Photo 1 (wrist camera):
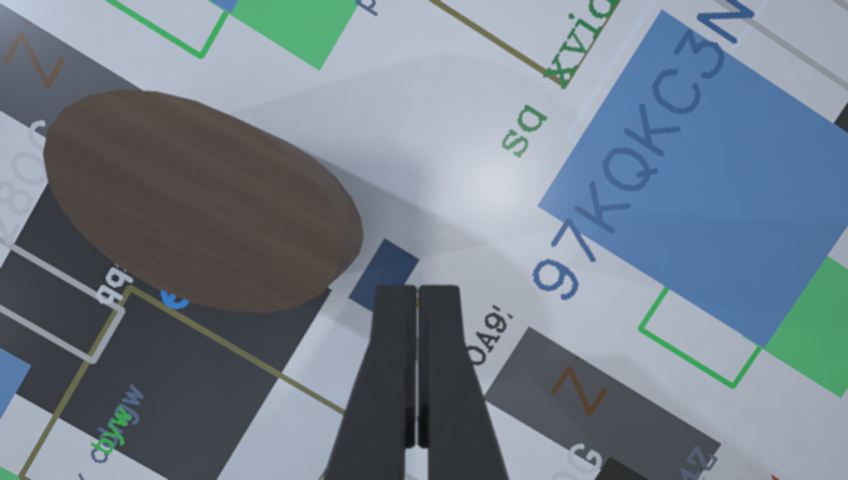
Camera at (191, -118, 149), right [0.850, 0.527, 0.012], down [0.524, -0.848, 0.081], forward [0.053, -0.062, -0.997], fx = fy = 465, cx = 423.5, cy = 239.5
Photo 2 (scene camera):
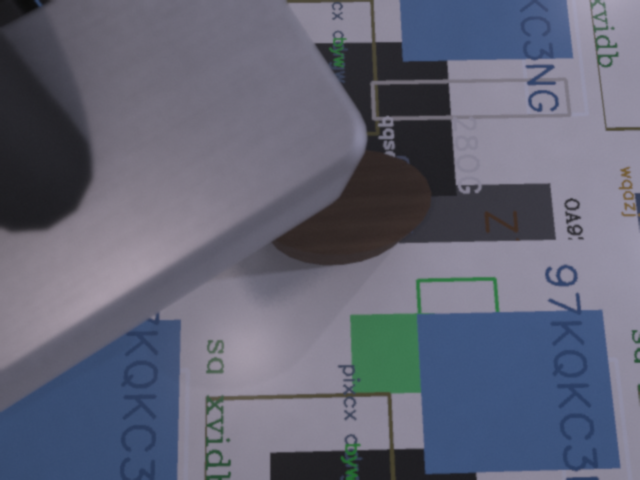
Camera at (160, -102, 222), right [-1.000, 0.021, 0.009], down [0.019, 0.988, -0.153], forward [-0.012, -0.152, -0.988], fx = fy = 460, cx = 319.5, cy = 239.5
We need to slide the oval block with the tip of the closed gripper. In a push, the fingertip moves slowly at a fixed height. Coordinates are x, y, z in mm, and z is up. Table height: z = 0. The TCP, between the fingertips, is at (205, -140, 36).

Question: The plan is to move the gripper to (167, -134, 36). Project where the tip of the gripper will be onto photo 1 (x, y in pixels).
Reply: (297, 204)

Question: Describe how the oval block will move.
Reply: It slides, and turns counterclockwise by about 15° (seen from above).
